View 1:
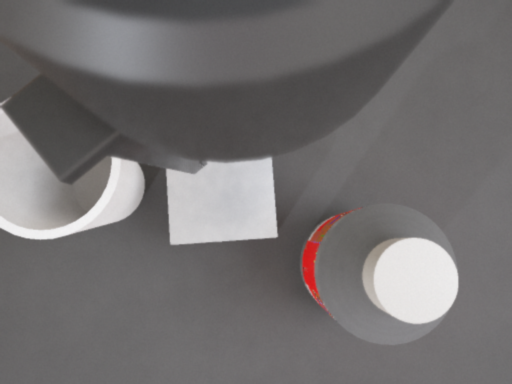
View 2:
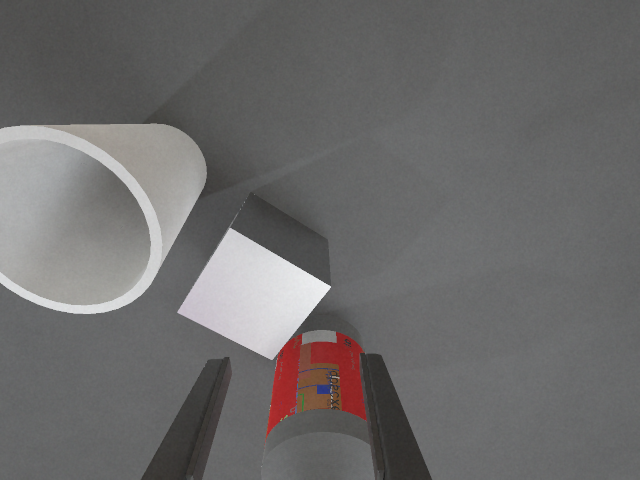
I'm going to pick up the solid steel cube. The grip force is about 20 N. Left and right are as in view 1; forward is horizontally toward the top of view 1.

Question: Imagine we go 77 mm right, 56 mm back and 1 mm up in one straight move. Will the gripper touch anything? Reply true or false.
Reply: true
